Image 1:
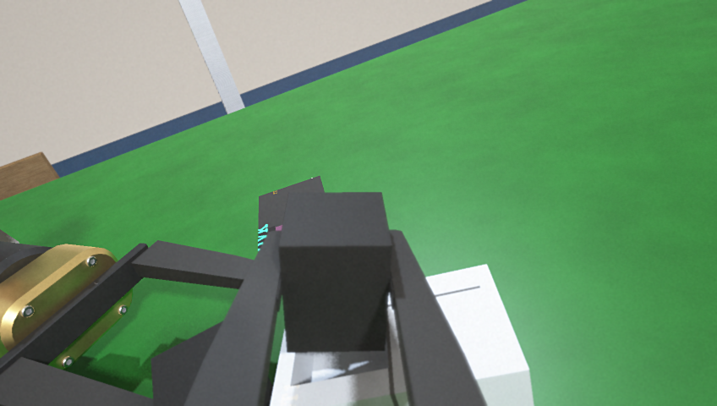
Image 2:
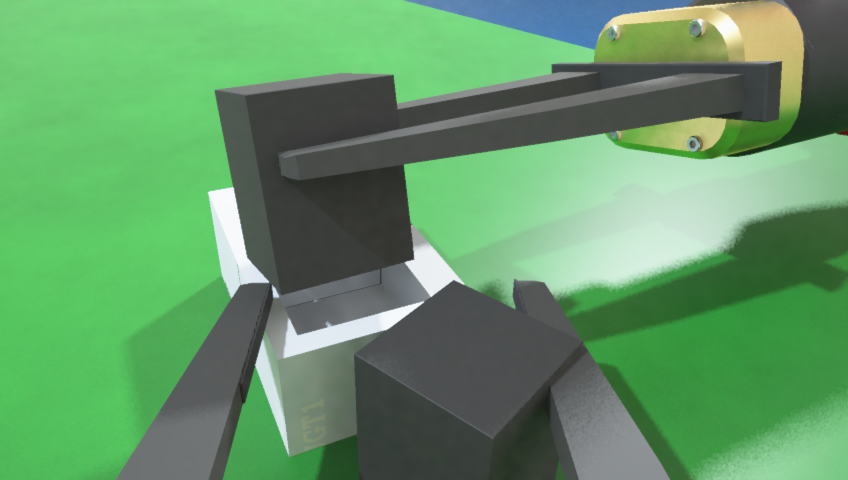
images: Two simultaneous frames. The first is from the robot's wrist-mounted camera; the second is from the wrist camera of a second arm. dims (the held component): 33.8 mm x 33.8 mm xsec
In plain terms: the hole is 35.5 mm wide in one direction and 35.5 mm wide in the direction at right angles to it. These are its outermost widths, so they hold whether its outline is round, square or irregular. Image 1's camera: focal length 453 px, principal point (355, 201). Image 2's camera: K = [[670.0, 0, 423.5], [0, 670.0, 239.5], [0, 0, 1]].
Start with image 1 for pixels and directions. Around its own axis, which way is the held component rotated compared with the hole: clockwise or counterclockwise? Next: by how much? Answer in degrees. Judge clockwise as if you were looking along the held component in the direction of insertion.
3 degrees counterclockwise

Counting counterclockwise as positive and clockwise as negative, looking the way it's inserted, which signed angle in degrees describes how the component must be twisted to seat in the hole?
-3°

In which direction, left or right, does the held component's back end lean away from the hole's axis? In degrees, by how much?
16 degrees right

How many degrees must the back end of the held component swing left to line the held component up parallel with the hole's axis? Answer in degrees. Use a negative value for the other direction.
16

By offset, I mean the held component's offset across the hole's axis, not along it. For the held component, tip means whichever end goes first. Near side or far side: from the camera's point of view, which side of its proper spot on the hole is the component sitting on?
Far side

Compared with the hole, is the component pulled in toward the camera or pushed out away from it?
Pushed out
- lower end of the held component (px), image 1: (335, 317)
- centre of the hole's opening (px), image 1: (340, 338)
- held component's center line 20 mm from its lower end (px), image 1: (335, 275)
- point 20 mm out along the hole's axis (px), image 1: (324, 299)
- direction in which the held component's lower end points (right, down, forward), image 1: [-0.02, 0.87, 0.49]
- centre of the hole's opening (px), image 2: (343, 277)
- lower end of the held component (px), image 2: (327, 259)
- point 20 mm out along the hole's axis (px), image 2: (340, 212)
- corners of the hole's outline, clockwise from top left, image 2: (260, 257), (380, 231), (433, 299), (297, 335)
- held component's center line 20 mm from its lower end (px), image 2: (315, 183)
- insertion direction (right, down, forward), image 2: [-0.03, 0.84, 0.54]
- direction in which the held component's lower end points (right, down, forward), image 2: [0.10, 0.95, 0.30]
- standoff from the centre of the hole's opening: 7 mm
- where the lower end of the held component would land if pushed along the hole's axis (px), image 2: (328, 280)
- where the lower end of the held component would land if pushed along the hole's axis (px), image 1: (341, 330)

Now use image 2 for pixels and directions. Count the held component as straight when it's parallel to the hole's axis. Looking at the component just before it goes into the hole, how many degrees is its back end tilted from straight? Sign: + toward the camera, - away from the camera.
-16°

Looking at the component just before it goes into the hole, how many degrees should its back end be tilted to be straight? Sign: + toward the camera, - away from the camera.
+16°
